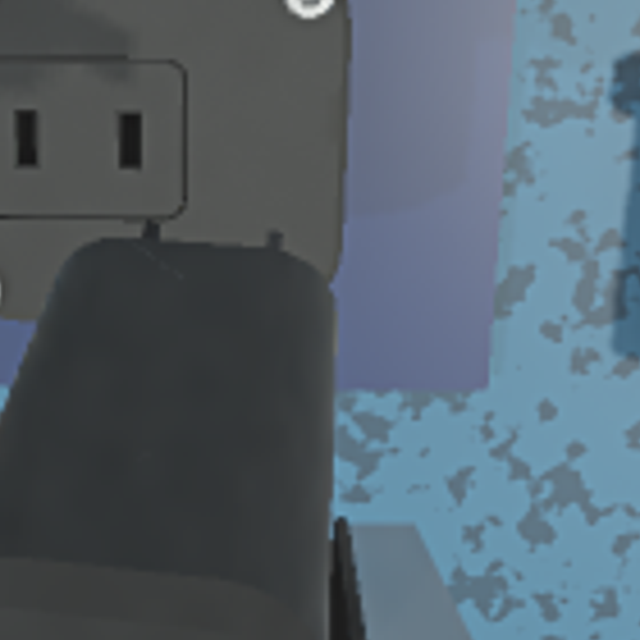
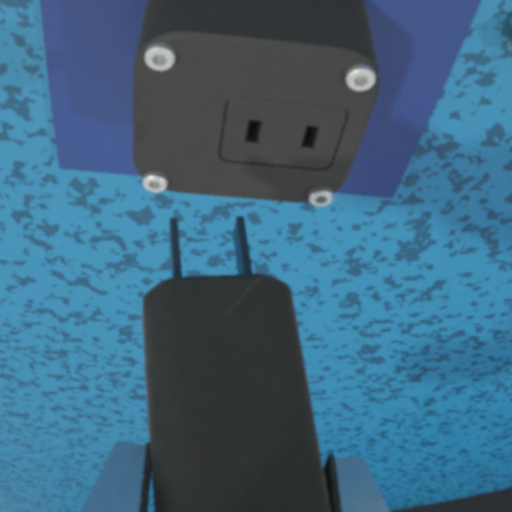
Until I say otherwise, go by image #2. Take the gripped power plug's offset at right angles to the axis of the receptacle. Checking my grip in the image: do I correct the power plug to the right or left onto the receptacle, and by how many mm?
Right, 15.4 mm

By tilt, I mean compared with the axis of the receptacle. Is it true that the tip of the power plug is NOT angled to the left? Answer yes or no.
no

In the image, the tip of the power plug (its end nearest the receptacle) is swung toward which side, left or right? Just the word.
left

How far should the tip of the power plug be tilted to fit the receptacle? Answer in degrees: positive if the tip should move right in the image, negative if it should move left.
+8°

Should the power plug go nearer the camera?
No
